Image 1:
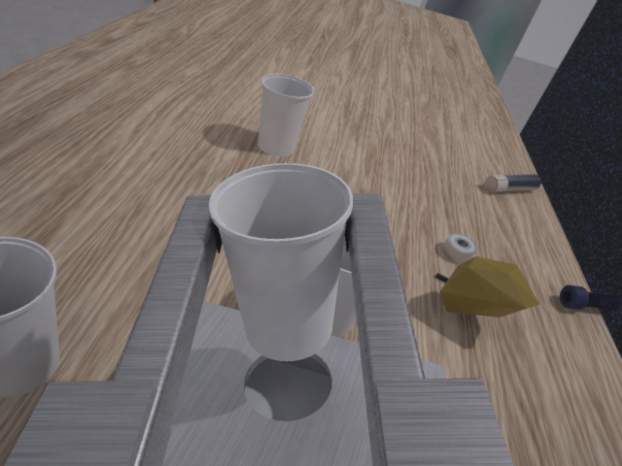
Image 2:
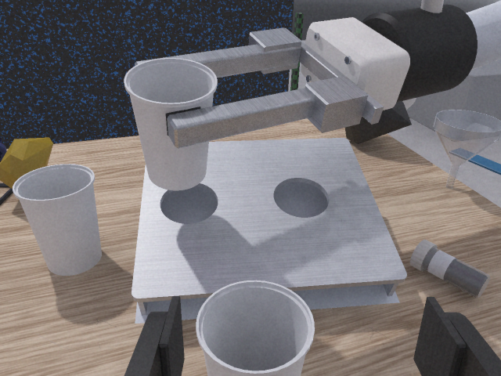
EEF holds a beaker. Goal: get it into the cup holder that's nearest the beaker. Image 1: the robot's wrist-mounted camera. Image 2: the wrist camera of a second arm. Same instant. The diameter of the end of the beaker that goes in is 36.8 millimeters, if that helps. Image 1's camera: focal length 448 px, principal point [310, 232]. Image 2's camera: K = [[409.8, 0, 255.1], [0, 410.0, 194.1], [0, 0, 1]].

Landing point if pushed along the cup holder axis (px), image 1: [291, 371]
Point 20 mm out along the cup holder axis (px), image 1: [286, 351]
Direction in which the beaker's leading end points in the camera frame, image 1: [0.01, 0.80, 0.60]
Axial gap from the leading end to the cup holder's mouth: 30 mm
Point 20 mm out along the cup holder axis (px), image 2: [187, 181]
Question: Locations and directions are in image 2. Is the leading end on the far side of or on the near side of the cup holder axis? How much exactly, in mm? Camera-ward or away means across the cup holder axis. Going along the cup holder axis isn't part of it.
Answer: 0 mm
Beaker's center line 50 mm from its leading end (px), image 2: [173, 102]
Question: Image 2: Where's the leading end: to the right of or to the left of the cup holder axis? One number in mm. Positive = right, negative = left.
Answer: -6
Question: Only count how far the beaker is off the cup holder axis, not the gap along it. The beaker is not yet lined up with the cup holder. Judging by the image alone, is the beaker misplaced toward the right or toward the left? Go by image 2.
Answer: Toward the left
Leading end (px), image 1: [289, 325]
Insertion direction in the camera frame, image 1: [0.01, 0.82, 0.57]
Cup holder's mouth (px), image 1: [288, 381]
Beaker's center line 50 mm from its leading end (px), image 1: [283, 231]
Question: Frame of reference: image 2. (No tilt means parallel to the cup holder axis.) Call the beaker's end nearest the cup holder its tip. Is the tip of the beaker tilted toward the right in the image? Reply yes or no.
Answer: no
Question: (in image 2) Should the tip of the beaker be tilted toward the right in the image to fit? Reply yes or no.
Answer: yes
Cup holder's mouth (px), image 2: [189, 202]
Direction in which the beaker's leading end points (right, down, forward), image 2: [-0.08, 0.71, 0.70]
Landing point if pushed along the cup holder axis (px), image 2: [181, 202]
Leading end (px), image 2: [177, 170]
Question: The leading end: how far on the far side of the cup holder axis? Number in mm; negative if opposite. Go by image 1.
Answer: 5
